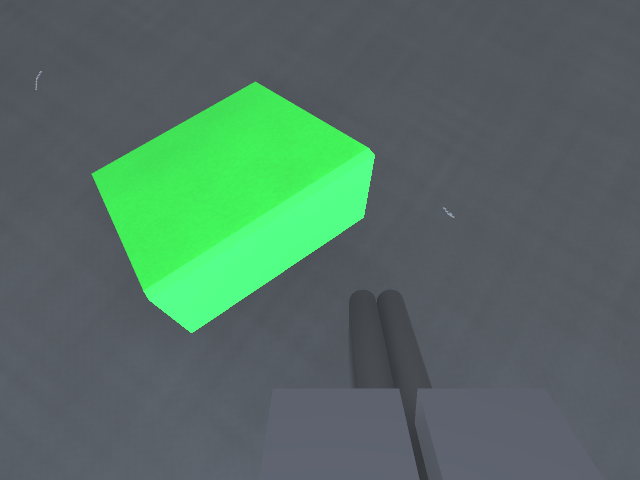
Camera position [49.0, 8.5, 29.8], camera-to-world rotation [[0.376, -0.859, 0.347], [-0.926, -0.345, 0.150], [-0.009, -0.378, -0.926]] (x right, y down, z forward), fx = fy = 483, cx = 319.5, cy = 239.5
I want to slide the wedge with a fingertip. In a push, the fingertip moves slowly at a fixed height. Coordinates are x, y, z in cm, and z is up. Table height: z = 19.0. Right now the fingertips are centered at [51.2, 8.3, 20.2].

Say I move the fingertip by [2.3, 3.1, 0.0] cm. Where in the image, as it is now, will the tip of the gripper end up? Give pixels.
[277, 185]

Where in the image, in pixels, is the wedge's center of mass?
[234, 199]

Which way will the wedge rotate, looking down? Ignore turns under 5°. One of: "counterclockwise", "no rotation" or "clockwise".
counterclockwise
